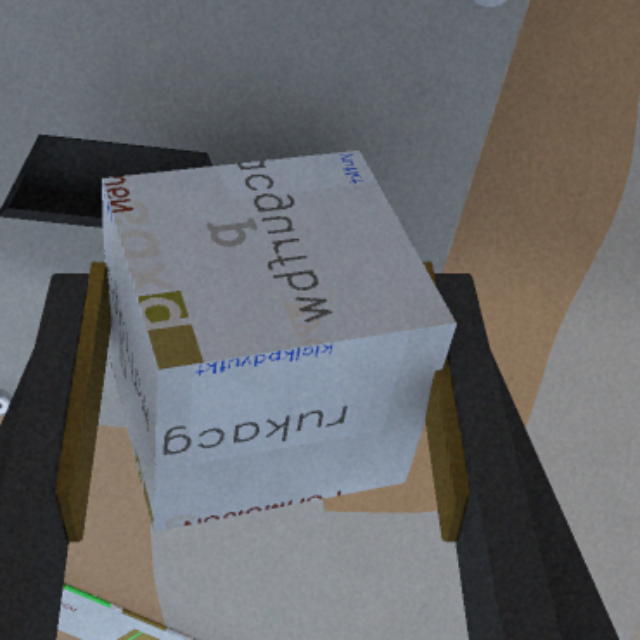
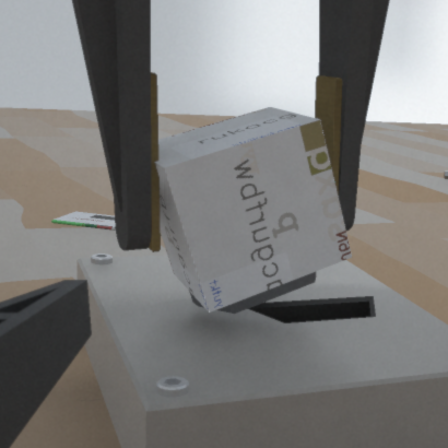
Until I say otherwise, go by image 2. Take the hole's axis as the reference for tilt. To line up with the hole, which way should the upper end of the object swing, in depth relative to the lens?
Away from the lens
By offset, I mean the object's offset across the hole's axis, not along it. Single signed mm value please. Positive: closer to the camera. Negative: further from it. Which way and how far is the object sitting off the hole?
5.1
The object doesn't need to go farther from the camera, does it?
Yes, it does.
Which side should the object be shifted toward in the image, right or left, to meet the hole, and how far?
Right, 12.3 mm
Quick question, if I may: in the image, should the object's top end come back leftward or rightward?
It should come back 17.0° rightward.
